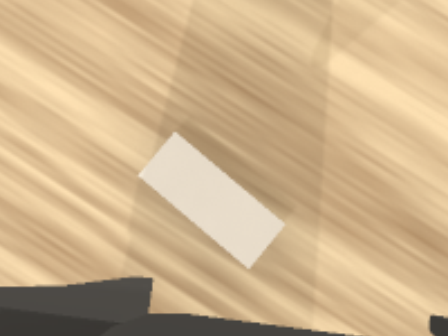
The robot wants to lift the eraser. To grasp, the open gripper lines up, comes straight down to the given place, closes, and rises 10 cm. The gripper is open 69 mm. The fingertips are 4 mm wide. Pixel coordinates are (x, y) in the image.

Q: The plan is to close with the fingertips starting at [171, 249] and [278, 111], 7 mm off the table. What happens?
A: It's held firmly, and lifts cleanly.
